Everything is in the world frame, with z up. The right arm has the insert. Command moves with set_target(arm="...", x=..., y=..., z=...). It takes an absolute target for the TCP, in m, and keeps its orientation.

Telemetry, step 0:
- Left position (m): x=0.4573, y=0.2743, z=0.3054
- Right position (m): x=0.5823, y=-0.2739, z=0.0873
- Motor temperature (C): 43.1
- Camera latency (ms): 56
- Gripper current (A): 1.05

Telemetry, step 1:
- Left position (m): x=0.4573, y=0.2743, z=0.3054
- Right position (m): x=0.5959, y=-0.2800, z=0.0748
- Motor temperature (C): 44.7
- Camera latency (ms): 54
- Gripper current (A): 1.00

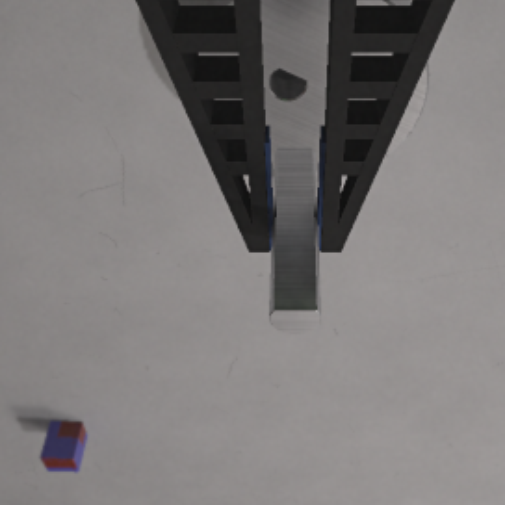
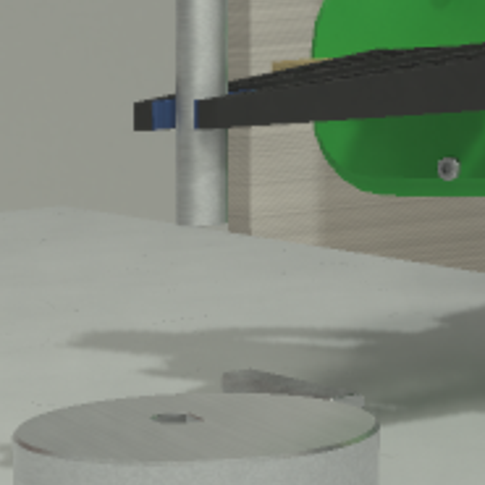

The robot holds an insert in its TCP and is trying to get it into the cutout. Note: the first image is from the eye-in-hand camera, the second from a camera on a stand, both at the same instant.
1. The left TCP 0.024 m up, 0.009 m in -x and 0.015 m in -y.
set_target(arm="left", x=0.4483, y=0.2593, z=0.3294)
